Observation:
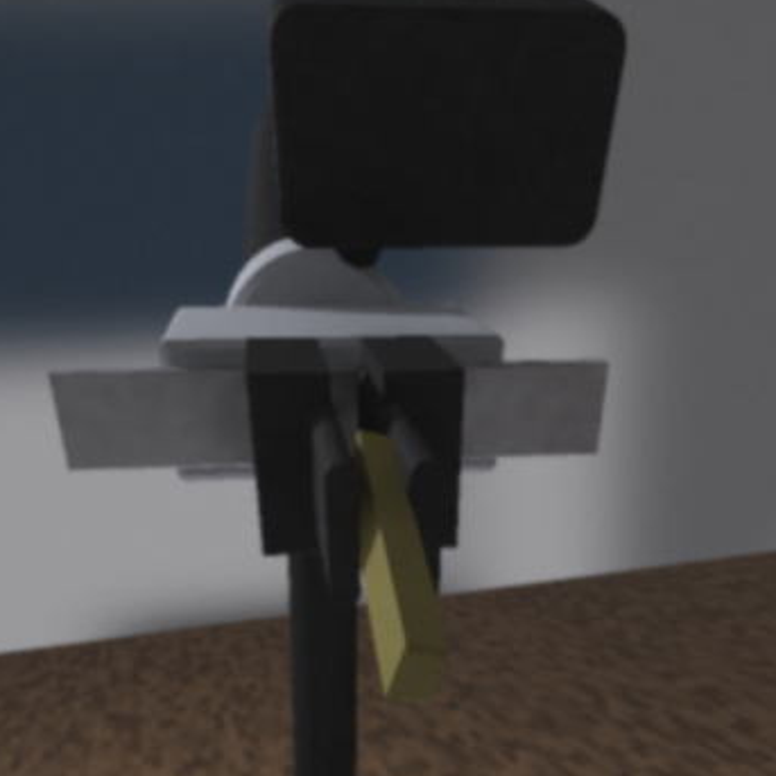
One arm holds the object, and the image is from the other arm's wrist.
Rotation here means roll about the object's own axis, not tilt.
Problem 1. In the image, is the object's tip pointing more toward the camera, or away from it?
toward
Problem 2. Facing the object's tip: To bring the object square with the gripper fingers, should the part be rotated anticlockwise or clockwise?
anticlockwise
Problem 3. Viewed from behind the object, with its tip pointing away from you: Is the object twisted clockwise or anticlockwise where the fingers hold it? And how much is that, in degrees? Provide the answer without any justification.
anticlockwise, 15 degrees
